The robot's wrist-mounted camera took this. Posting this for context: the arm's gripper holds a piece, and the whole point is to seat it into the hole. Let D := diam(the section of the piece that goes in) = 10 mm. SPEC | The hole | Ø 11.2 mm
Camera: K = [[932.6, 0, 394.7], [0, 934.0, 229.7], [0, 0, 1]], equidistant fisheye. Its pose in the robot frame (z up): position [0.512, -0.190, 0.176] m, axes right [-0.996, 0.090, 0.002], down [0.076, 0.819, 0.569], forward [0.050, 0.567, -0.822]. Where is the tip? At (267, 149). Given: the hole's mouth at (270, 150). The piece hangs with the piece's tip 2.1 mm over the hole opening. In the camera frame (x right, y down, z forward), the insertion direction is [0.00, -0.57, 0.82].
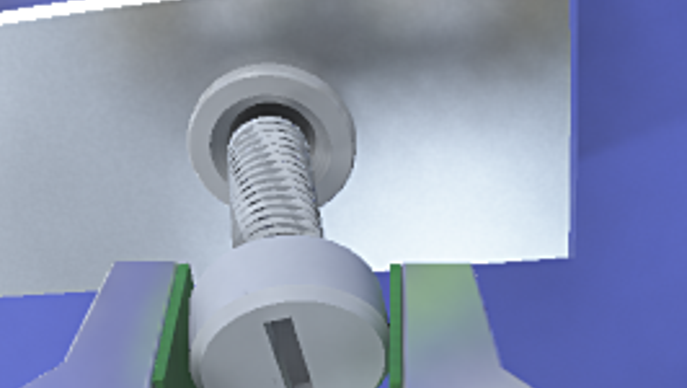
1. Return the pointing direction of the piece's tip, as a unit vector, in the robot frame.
[0.16, -0.09, -0.98]
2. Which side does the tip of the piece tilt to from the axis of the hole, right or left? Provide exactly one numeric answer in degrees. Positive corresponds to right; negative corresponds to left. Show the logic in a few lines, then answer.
Tip at (267, 149)
30 mm back along its center line: (287, 323)
If it were straight, that would be at (233, 307)
The difference has a component of 56.8 px right
At about 10.48 px/mm, that's 56.8 / 10.48 = 5.4 mm
Its tail end leans asin(5.4 / 30) = 10° that way, so its tip points left
Final answer: -10
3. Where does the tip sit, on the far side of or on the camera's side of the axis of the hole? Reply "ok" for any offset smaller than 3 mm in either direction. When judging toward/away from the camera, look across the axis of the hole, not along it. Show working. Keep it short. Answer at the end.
Tip at (267, 149), hole at (270, 150)
Gap along the axis ≈ 2.1 mm
Pushed straight in, it lands at (269, 140)
Its miss has a component of 8.9 px towards the camera
Scale that way ≈ 7.02 px/mm
Offset = 8.9 / 7.02 = 1.3 mm
Final answer: ok
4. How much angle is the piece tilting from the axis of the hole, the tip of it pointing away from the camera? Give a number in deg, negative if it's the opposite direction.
-2
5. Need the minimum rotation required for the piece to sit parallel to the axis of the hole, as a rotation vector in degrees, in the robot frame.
[5, 9, 0]
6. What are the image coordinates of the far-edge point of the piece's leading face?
(260, 181)
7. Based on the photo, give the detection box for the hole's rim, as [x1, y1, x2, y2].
[225, 109, 315, 188]
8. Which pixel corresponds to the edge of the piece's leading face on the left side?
(228, 144)
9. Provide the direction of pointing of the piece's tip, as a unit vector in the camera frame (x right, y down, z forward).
[-0.17, -0.62, 0.76]
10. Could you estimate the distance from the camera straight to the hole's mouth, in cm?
11.6 cm
